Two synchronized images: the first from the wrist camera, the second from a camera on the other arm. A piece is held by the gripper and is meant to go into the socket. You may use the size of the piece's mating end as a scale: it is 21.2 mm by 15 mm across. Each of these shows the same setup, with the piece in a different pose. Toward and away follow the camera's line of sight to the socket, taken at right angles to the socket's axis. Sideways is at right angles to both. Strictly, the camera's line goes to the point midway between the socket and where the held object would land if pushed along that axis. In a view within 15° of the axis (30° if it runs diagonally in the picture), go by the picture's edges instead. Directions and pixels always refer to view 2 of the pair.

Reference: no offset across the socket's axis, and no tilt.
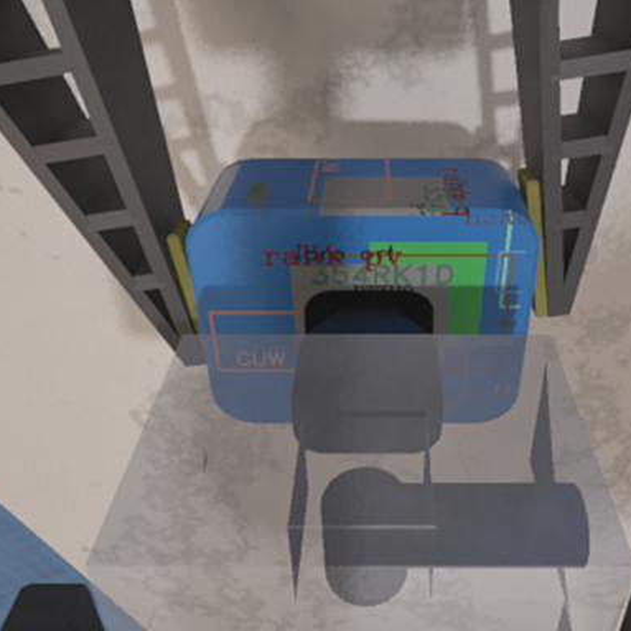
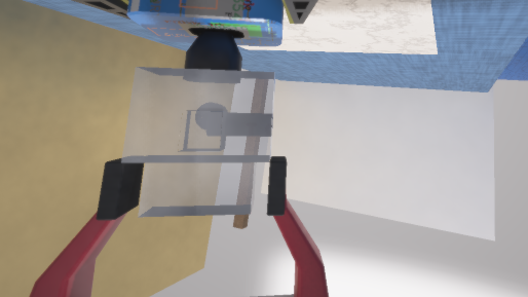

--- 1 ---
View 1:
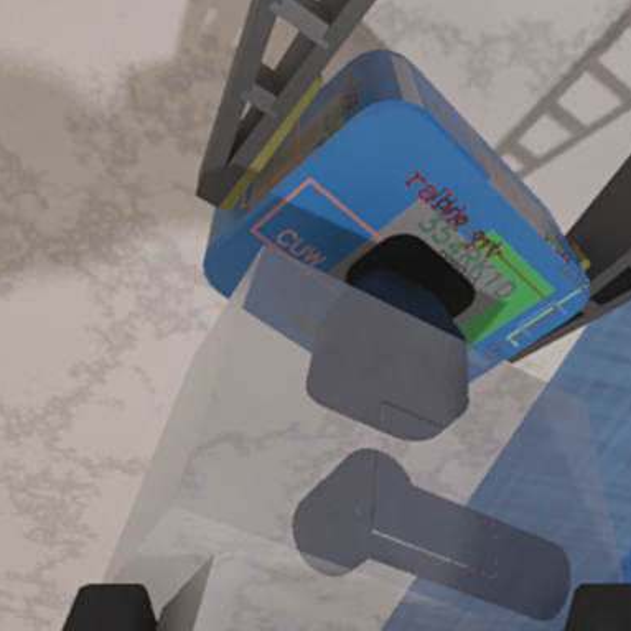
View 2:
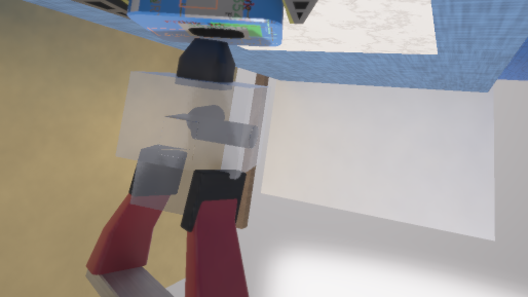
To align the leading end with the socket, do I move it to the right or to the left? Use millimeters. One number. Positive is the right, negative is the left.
+2
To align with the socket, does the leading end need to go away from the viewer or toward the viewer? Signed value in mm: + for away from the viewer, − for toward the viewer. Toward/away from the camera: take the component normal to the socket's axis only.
-2
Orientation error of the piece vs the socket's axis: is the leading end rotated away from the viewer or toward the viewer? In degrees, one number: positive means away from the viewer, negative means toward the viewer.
-9

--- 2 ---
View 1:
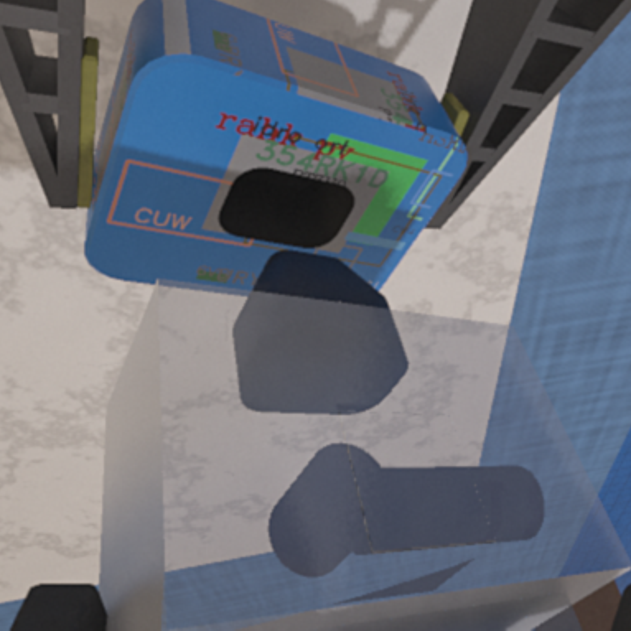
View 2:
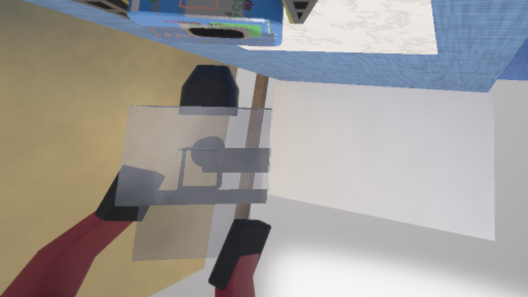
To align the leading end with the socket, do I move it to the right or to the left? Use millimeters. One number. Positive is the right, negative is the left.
0
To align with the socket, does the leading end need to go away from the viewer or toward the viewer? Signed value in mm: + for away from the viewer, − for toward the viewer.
0
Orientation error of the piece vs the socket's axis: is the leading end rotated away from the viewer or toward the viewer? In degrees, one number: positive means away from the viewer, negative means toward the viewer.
0

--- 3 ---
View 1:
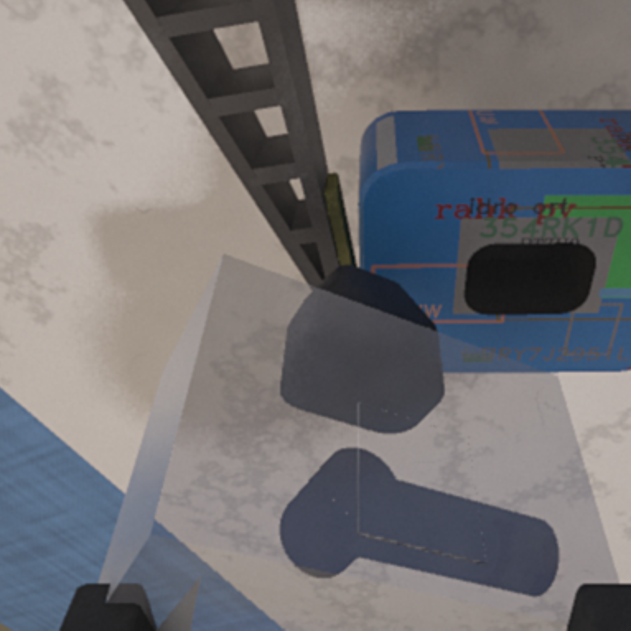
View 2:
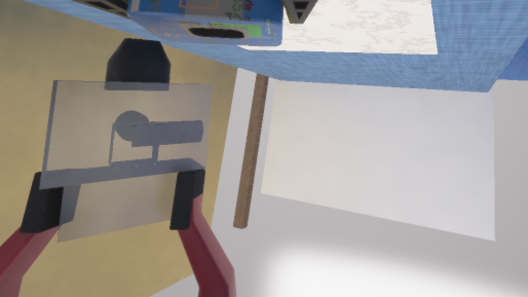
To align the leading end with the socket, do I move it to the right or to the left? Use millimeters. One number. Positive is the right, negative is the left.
+27
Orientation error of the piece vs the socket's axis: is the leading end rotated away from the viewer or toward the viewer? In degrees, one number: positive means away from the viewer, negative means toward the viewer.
-5

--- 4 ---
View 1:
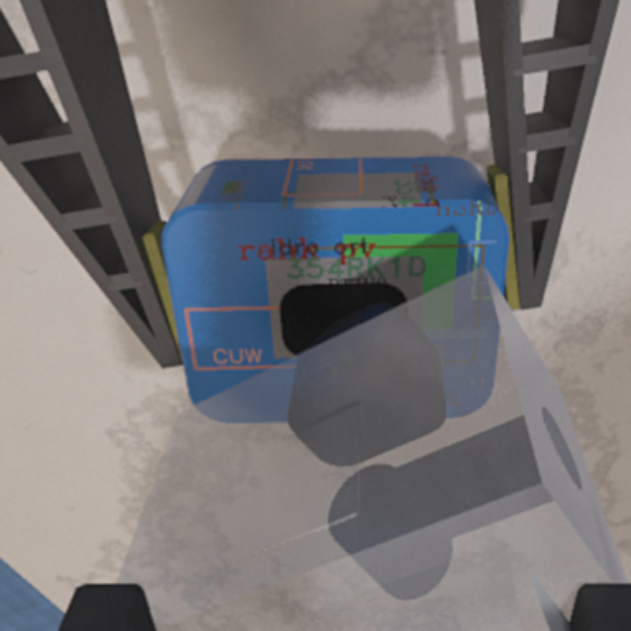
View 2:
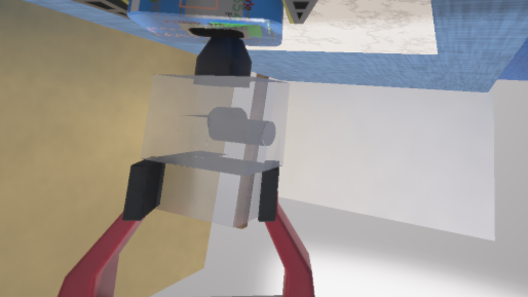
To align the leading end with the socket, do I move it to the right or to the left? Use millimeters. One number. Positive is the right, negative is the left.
-4
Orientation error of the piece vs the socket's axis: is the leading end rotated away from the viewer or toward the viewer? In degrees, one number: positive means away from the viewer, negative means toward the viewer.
-3
